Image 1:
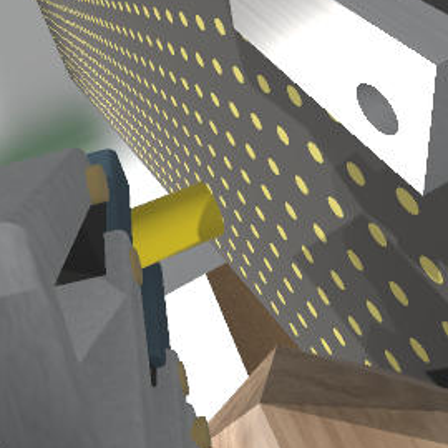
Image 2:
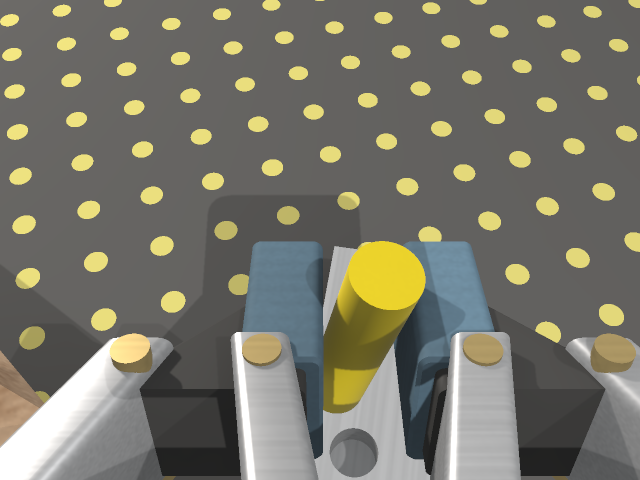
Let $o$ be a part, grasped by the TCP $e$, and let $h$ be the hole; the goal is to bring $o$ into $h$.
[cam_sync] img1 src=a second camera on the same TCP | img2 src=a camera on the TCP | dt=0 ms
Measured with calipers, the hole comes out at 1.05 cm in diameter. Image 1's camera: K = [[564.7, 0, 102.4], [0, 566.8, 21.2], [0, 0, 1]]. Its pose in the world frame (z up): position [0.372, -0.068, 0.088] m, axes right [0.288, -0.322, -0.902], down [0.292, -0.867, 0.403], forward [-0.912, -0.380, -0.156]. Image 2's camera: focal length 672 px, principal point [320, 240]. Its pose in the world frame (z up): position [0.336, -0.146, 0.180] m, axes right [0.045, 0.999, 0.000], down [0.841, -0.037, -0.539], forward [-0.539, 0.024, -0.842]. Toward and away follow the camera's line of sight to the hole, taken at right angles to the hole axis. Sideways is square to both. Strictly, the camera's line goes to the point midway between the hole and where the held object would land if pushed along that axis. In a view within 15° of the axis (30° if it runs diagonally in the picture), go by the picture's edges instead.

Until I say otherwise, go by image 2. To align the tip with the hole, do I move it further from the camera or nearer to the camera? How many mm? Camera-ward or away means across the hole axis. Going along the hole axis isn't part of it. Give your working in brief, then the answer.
Image 2: tip at [335, 386], hole at [353, 452]
Image 1: tip at [210, 208], hole at [376, 109]
Let g be the gap along the axis, d the offset away from image 2's camera, and s the offset to the right in image 2
s ≈ -4.8 mm
In image 2 it looks 10.2 mm out along the axis: 0.26 g + 0.96 d + 0.06 s = 10.2
In image 1 it looks 32.8 mm out along the axis: 0.88 g + 0.29 d - 0.37 s = 32.8
Solving: g = 34.8 mm, d = 1.5 mm
Answer: Nearer, 1.5 mm
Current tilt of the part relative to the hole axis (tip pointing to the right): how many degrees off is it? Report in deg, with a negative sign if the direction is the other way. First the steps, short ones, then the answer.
Tip at [335, 386]
30 mm back along its center line: [370, 309]
If it were straight, that would be at [339, 306]
The difference has a component of 31.1 px to the right
At about 7.43 px/mm, that's 31.1 / 7.43 = 4.2 mm
Its rear end leans asin(4.2 / 30) = 8° that way, so its tip points to the left
Answer: -8
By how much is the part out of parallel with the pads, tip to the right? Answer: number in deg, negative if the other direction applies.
-8
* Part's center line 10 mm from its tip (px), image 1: [159, 228]
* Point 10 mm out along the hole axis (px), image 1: [330, 133]
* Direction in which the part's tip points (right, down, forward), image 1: [0.93, -0.28, 0.22]
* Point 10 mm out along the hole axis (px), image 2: [356, 438]
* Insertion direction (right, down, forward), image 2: [0.00, 0.54, 0.84]
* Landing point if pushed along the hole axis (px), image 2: [332, 443]
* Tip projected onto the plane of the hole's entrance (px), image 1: [371, 123]
